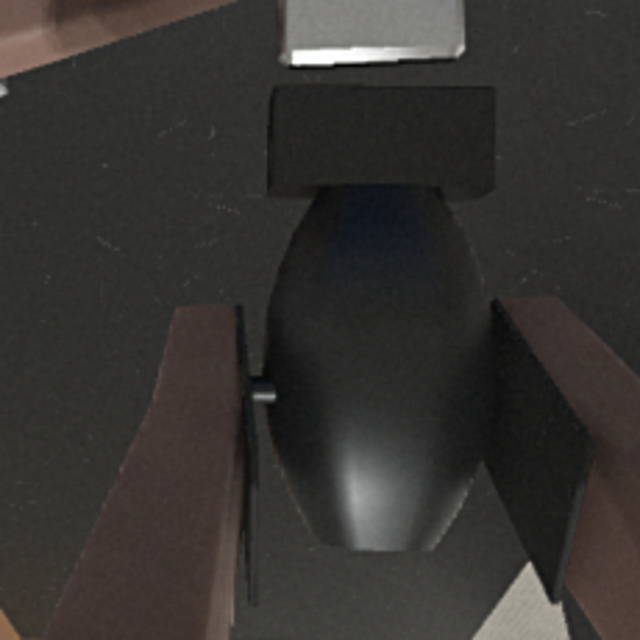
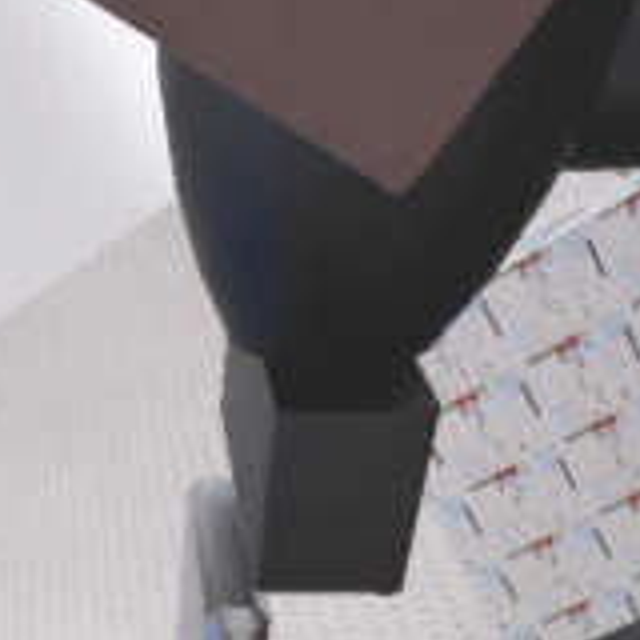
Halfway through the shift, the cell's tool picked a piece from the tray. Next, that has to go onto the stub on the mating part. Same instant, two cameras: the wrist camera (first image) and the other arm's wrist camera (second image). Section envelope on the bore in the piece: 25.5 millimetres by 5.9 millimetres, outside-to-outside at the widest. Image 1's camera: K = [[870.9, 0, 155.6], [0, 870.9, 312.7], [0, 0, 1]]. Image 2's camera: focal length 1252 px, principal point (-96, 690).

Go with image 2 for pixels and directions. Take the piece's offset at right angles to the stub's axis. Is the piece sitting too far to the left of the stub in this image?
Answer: No
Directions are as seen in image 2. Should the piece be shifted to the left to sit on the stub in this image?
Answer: Yes
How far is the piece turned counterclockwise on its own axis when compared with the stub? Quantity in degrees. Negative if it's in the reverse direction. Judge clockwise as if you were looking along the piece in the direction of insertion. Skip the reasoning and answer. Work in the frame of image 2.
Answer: 0
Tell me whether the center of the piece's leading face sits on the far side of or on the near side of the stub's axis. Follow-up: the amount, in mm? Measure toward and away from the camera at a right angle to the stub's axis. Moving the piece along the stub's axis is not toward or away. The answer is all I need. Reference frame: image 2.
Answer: far side, 3 mm
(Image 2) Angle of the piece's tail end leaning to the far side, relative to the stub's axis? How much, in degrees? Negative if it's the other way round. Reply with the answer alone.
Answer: -3
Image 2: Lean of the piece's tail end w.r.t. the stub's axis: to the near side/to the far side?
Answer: near side
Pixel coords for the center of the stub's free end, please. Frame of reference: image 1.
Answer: (371, 63)
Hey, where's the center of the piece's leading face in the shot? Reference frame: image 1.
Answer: (377, 96)
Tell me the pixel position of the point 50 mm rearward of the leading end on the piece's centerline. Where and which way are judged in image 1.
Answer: (372, 461)
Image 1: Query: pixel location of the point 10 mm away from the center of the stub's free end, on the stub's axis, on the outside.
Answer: (373, 137)
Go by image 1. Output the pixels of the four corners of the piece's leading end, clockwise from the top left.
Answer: (273, 84), (498, 85), (475, 107), (267, 105)
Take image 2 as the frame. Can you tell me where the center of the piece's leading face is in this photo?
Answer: (299, 491)
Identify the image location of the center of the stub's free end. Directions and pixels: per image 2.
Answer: (227, 535)
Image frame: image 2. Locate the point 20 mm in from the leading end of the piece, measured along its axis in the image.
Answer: (338, 227)
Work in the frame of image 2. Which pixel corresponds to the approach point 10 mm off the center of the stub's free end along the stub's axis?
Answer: (239, 413)
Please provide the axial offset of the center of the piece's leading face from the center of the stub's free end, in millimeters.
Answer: 3 mm
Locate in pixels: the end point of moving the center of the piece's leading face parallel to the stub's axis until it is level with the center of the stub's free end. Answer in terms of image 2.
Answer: (295, 525)
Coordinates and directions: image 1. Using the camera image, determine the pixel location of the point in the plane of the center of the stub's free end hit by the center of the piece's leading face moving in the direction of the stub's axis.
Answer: (376, 75)
